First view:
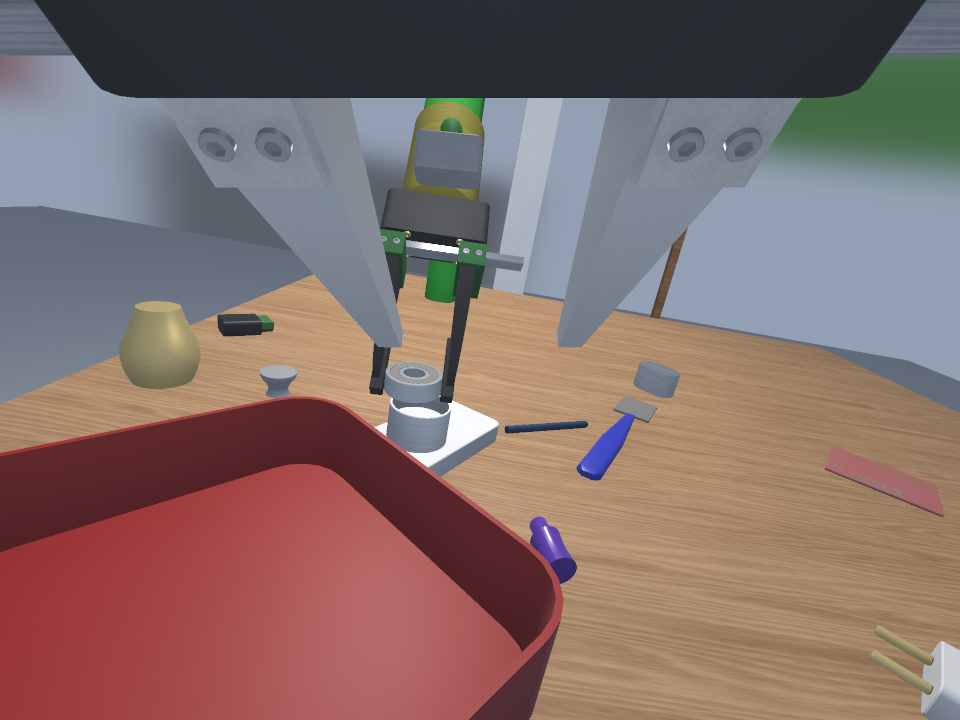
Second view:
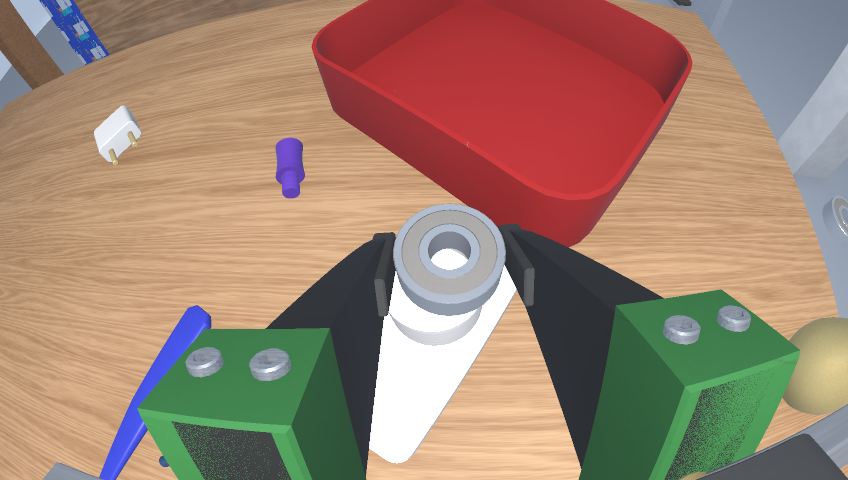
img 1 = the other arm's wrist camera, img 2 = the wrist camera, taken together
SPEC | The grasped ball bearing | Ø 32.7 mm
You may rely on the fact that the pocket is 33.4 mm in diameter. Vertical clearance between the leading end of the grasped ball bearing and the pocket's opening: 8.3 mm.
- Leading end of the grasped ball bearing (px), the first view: [412, 389]
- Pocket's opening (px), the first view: [421, 403]
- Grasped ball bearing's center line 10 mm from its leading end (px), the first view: [414, 374]
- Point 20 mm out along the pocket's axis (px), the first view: [425, 372]
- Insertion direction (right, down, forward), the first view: [-0.17, 0.93, 0.33]
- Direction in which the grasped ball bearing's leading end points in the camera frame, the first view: [-0.15, 0.92, 0.38]
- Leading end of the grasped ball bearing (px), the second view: [449, 266]
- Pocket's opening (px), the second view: [432, 278]
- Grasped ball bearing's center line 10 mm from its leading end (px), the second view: [449, 251]
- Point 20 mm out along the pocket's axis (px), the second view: [428, 253]
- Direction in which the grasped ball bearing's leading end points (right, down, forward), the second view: [0.06, 0.49, 0.87]
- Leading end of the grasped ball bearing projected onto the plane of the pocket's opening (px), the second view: [449, 275]
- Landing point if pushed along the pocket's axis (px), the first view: [411, 402]

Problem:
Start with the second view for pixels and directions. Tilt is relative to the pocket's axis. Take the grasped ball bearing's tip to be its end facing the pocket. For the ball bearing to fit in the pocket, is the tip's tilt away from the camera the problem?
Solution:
No

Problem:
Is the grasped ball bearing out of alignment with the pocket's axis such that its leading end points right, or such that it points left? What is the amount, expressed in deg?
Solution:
Left, 1°

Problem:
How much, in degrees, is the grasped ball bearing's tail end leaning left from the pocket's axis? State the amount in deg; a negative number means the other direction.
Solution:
-1

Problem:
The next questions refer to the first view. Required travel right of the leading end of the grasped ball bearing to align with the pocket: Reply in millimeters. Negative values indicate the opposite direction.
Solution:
5.9

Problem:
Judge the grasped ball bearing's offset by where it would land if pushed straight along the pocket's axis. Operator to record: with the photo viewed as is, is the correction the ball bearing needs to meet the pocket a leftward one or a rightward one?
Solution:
Rightward

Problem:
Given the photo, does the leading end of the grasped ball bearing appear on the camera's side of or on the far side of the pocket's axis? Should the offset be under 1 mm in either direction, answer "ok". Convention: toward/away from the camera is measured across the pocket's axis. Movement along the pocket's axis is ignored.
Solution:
ok

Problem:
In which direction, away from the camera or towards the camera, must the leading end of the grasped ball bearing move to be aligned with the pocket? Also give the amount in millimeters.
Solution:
Away, 0.3 mm
